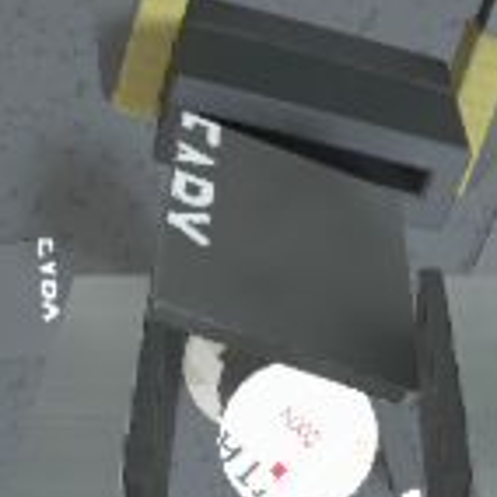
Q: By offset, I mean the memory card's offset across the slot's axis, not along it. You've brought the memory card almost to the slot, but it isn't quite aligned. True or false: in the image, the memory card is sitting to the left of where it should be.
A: True
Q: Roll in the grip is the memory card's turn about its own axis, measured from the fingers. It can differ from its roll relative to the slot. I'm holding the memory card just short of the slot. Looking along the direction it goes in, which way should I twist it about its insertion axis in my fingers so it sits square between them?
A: Counterclockwise
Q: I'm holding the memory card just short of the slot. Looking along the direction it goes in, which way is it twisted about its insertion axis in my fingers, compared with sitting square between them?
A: Clockwise
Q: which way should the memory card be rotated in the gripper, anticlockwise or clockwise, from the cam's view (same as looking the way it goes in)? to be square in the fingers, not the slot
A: anticlockwise
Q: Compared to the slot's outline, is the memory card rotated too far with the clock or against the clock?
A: with
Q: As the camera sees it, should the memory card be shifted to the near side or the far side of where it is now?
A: the far side
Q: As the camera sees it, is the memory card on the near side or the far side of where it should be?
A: the near side
